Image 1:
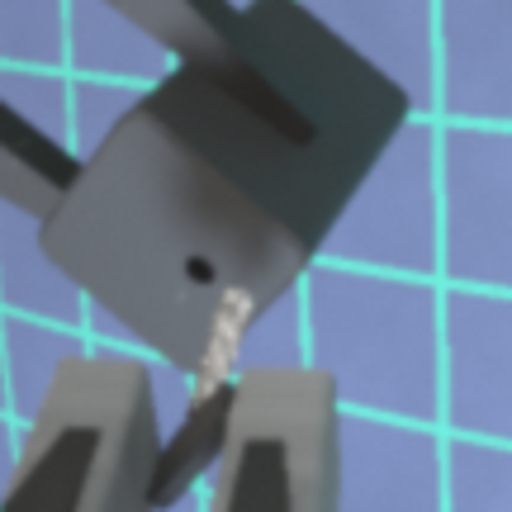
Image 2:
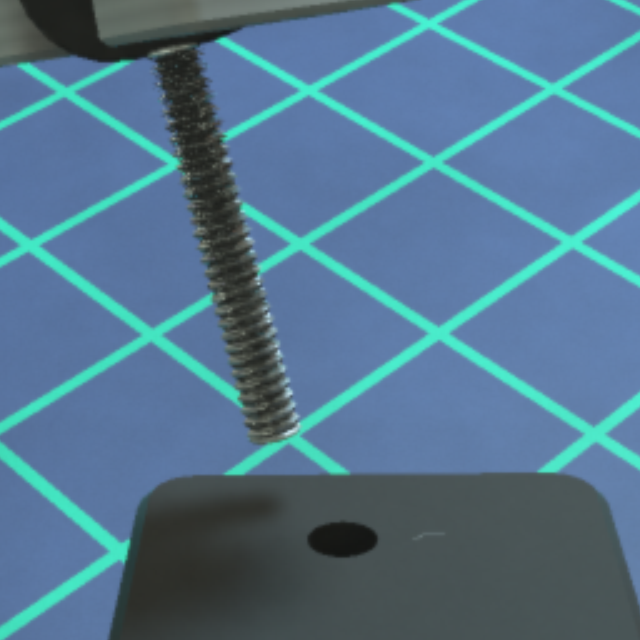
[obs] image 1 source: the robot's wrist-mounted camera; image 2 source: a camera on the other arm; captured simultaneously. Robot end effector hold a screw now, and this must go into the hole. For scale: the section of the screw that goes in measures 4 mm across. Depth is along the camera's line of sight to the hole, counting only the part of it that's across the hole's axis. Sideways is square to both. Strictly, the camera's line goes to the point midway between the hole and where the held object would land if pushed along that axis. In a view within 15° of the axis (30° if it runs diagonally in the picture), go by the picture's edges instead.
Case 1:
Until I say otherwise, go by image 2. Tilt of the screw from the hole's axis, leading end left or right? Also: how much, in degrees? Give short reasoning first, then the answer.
Leading end at [275, 435]
20 mm back along its center line: [202, 156]
If it were straight, that would be at [266, 159]
The difference has a component of 66.4 px left
At about 15.2 px/mm, that's 66.4 / 15.2 = 4.4 mm
Its back end leans asin(4.4 / 20) = 13° that way, so its leading end points right
Answer: 13° right

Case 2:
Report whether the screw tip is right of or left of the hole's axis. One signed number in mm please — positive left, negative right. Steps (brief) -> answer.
Leading end at [275, 435], hole at [342, 539]
Gap along the axis ≈ 5.0 mm
Pushed straight in, it lands at [277, 497]
Its miss has a component of 64.4 px left
Scale that way ≈ 14.06 px/mm
Offset = 64.4 / 14.06 = 4.6 mm
Answer: 4.6

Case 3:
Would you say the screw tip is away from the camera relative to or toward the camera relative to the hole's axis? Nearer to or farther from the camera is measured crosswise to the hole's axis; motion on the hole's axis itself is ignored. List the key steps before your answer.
Image 2: leading end at [275, 435], hole at [342, 539]
Image 1: leading end at [236, 300], hole at [199, 270]
Let g be the gap along the axis, d the offset away from image 2's camera, and s the offset to the right in image 2
s ≈ -4.6 mm
In image 2 it looks 7.4 mm out along the axis: 0.87 g + 0.5 d + 0.01 s = 7.4
In image 1 it looks 6.3 mm across the axis (right is positive): 1.0 d = 6.3
Solving: g = 4.9 mm, d = 6.3 mm
Answer: away

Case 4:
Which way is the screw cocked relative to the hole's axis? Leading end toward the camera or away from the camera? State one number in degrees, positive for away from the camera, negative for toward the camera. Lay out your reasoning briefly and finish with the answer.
If it were straight, the screw would be seen about 64° from end-on
It's seen about 74° from end-on
Its back end leans 74 - 64 = 10° away from the camera, so its leading end points toward the camera
Answer: -10
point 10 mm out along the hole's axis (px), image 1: [168, 309]
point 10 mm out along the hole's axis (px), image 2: [341, 408]
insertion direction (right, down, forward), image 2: [0.00, 0.87, 0.50]
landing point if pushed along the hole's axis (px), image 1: [251, 280]
